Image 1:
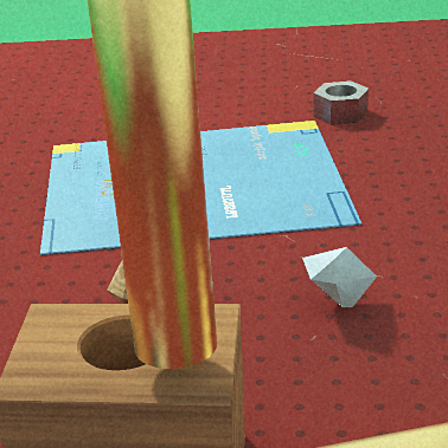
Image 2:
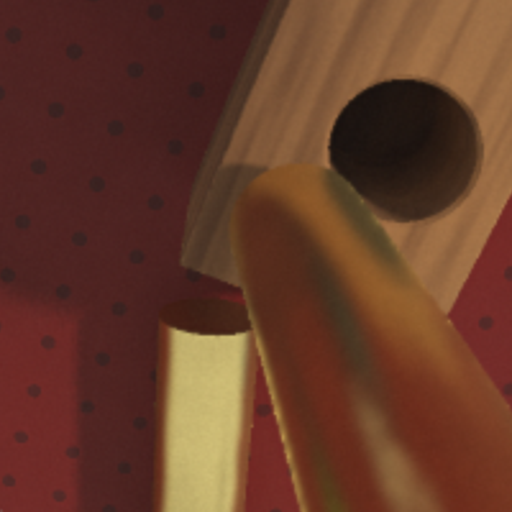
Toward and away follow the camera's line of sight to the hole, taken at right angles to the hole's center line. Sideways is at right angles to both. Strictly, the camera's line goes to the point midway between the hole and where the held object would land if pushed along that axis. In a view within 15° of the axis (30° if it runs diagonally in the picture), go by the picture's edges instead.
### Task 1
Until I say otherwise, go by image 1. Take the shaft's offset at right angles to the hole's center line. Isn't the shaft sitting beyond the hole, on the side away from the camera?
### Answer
No

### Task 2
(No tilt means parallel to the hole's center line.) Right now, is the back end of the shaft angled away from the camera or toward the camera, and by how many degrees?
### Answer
Away from the camera, 5 degrees

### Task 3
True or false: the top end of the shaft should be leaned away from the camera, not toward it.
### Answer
False

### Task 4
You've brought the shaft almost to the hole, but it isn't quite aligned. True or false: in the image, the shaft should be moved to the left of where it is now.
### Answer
True
